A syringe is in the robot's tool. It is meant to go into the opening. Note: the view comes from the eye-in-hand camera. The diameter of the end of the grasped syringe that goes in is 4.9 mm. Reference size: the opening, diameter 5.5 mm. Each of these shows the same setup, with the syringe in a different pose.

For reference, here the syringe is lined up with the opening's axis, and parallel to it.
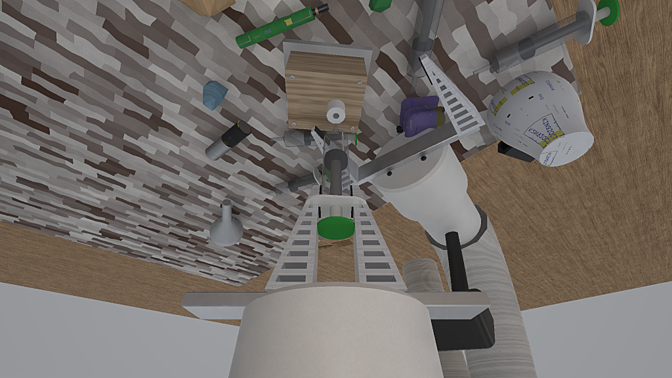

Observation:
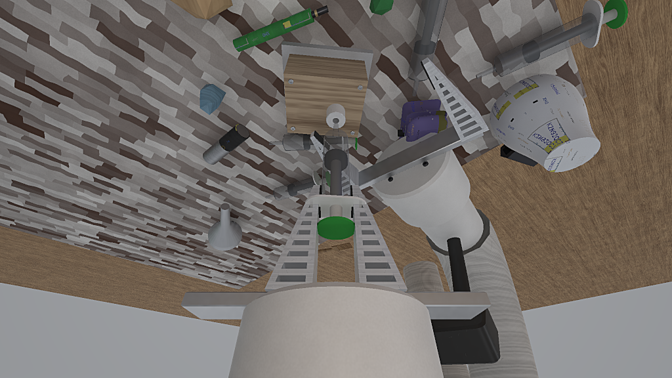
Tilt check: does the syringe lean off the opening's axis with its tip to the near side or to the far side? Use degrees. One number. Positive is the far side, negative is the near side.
-0.1

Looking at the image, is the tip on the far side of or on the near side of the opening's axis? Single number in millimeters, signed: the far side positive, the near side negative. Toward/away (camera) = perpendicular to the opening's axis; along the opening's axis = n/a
0.1

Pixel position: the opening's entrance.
[335, 120]

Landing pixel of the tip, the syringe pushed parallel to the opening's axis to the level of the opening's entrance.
[335, 120]

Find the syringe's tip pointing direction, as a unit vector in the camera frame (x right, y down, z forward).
[0.00, -0.75, 0.66]

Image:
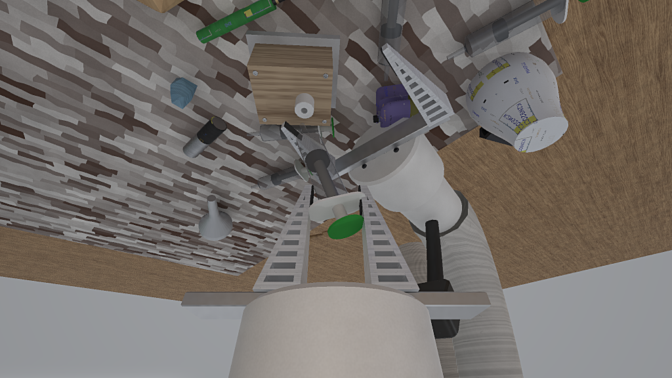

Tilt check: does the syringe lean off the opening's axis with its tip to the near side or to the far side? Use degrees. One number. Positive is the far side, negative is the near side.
4.0

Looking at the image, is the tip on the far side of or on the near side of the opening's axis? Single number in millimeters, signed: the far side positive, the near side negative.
1.6

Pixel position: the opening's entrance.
[304, 110]

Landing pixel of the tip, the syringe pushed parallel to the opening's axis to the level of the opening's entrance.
[303, 112]

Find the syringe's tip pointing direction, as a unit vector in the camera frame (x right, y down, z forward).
[-0.33, -0.74, 0.59]

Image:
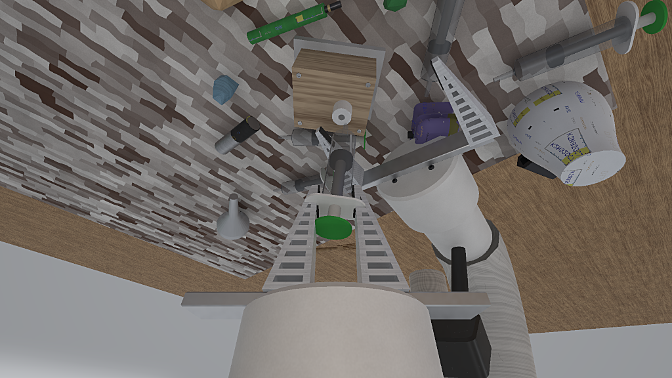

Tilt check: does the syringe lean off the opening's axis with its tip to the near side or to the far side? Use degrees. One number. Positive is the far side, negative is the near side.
0.0

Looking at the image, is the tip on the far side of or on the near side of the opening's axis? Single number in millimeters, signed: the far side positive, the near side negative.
2.9

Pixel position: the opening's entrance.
[341, 117]

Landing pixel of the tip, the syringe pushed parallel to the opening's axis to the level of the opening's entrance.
[346, 121]

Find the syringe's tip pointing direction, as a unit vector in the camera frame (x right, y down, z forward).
[0.10, -0.75, 0.66]

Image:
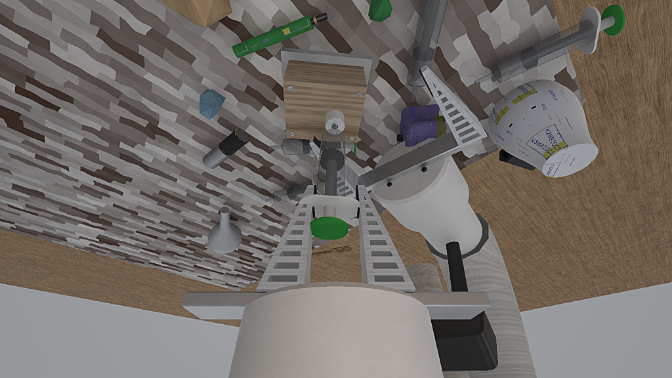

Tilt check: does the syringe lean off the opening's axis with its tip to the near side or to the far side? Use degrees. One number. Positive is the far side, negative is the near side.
-0.5

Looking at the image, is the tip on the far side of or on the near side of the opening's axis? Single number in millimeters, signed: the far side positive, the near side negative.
-4.2

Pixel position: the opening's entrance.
[334, 126]

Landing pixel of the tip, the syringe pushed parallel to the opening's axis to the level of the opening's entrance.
[334, 122]

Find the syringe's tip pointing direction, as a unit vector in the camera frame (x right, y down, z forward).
[0.03, -0.76, 0.65]

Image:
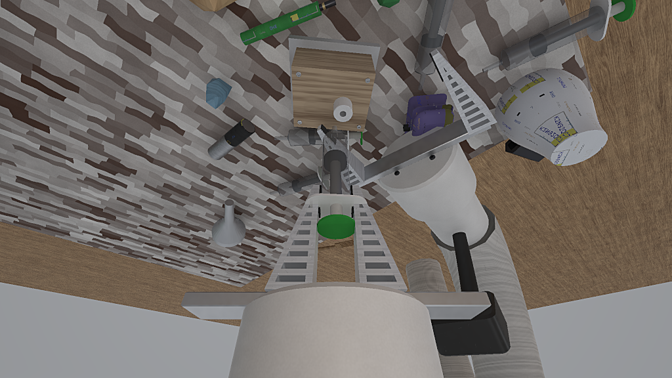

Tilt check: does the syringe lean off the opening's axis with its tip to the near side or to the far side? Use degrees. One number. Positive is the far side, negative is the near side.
2.0

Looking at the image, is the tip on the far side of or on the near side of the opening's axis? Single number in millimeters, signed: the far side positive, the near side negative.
6.1

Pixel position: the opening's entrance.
[343, 114]

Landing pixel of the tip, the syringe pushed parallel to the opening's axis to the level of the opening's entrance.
[334, 120]

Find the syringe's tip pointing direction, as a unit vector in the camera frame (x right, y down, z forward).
[-0.02, -0.73, 0.69]

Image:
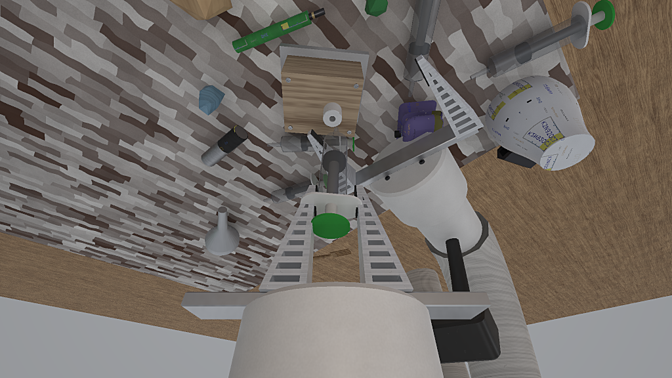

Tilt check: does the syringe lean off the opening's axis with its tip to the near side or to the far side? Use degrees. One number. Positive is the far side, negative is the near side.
0.6

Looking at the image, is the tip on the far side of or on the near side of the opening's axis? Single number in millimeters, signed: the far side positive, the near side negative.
4.0

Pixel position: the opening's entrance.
[332, 118]

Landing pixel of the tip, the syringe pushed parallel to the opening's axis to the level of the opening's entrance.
[336, 123]

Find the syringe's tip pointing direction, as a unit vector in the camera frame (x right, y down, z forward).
[0.04, -0.71, 0.70]

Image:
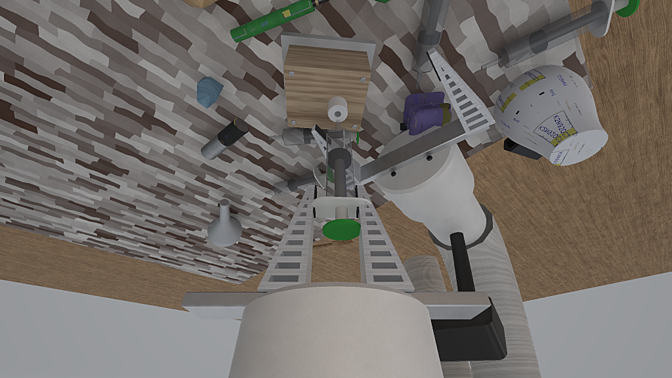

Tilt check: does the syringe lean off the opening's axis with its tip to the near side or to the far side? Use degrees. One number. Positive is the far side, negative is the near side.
-1.6

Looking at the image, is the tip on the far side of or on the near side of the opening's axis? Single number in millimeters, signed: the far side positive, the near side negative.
3.6

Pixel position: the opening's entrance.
[337, 114]

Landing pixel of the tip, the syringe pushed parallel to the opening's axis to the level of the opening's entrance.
[337, 118]

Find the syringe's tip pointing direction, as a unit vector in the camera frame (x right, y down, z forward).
[-0.02, -0.78, 0.62]
